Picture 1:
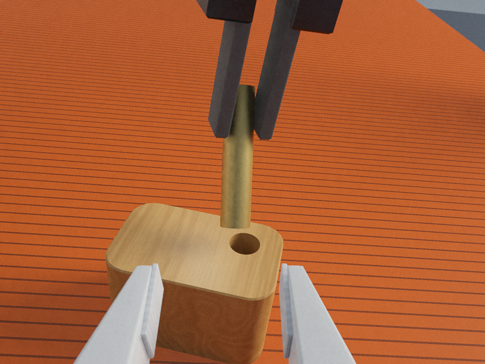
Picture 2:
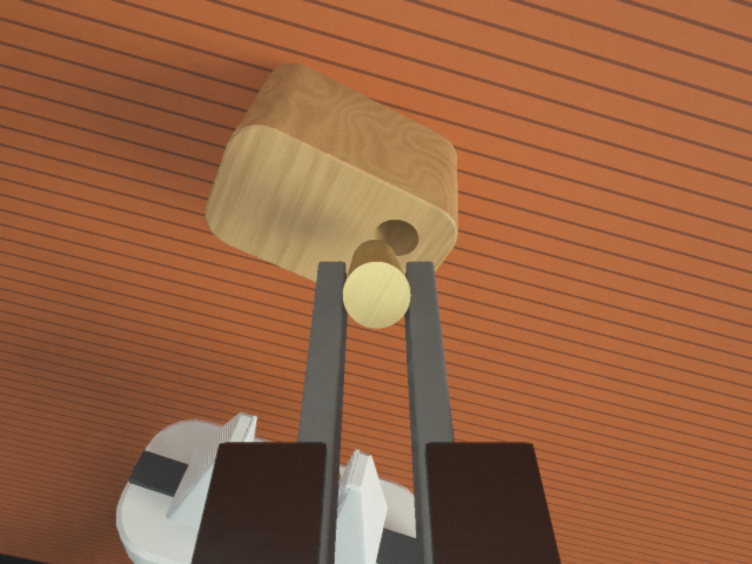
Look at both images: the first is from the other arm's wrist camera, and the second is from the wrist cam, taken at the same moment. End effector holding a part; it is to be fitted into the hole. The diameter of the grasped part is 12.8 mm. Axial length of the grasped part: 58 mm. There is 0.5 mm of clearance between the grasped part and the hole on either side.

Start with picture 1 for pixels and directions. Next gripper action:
Tilt the part's tail end 5° right and 33° to the near side, pivoting on its leading end. Shift the part 5.0 mm right and 2.3 mm to the far side. Then push it straight in.
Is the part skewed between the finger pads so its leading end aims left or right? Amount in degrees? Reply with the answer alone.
Left, 1°
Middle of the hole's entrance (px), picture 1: (244, 243)
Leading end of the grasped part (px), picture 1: (235, 226)
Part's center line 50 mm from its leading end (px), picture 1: (239, 107)
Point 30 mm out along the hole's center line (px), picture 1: (252, 189)
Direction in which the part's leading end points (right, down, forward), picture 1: [-0.04, 1.00, 0.05]
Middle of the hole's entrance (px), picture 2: (396, 238)
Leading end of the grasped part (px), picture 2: (374, 261)
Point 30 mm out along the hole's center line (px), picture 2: (387, 306)
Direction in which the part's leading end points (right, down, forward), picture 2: [-0.01, -0.14, 0.99]
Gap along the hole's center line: 11.2 mm
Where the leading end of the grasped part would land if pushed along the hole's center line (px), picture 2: (378, 238)
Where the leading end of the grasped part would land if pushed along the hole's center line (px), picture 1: (232, 245)
